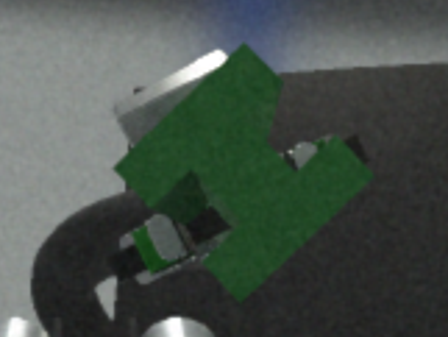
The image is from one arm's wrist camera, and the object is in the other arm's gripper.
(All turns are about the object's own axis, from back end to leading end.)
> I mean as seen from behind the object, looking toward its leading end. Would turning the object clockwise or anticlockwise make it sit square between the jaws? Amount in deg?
anticlockwise, 17°

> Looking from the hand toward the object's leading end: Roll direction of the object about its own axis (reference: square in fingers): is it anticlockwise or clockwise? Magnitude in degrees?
clockwise, 17°
